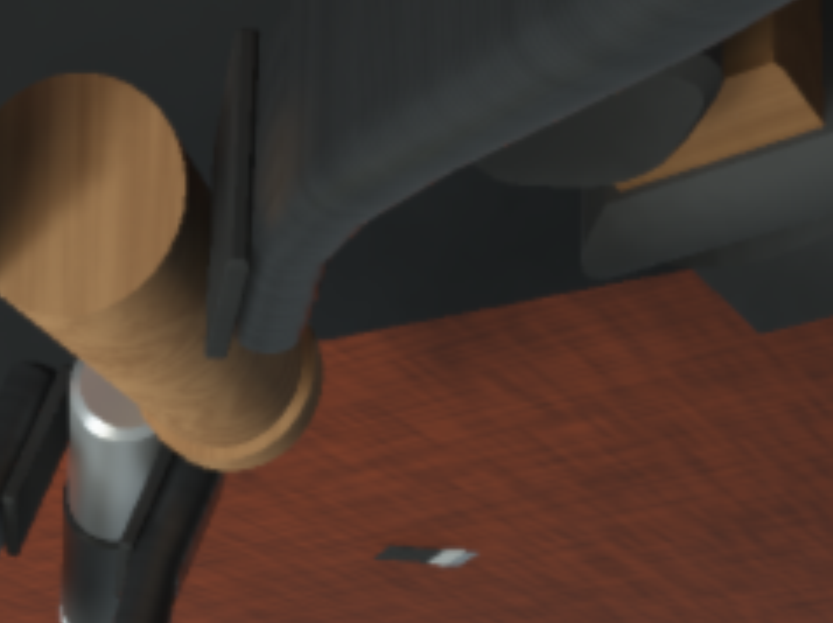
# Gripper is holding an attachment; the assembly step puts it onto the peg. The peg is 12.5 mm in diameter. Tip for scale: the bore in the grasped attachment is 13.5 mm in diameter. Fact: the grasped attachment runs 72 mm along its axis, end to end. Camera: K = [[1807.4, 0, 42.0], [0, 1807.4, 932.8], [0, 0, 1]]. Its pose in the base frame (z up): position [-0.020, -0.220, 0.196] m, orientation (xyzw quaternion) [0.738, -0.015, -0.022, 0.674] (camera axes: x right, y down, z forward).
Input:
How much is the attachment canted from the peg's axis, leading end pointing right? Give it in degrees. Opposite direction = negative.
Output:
13.3

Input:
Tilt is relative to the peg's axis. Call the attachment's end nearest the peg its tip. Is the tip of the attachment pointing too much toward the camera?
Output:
No

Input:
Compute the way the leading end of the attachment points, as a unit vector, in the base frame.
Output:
[0.22, -0.96, -0.19]

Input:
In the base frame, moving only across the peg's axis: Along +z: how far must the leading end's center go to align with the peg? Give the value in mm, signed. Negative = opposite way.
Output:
-0.5

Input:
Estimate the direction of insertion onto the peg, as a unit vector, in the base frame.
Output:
[-0.04, -1.00, -0.06]

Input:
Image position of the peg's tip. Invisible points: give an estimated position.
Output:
[125, 384]

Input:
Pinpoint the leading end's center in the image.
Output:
[234, 380]

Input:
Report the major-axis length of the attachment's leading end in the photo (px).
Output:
186 px

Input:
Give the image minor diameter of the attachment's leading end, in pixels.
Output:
172 px

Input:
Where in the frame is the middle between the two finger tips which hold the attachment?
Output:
[92, 250]

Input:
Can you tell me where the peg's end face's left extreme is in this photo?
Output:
[80, 375]

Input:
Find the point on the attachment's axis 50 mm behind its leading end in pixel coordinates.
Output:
[135, 268]

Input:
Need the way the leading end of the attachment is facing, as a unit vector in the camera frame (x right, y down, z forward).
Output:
[0.27, -0.10, 0.96]

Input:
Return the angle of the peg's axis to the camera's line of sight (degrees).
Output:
18.9 deg

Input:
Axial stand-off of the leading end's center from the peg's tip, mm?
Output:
3.0 mm

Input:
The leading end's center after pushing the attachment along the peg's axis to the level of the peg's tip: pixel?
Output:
[232, 389]

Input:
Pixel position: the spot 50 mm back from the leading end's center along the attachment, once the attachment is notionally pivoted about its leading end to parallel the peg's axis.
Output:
[292, 177]
